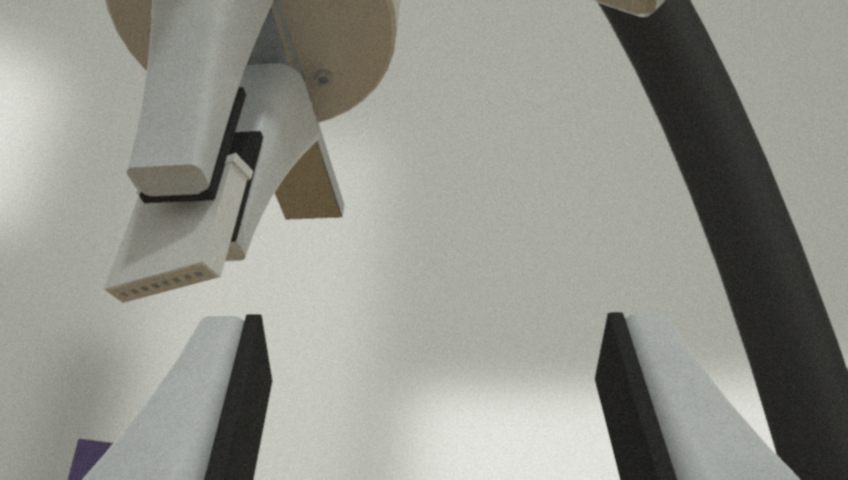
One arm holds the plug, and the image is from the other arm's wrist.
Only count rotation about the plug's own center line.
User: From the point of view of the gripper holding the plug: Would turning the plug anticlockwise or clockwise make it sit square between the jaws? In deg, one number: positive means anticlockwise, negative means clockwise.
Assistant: 19

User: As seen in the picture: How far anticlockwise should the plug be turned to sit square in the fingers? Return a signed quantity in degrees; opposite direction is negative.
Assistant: -19

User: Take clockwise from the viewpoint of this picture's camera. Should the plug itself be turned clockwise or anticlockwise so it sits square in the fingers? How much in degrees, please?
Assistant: Clockwise, 19°
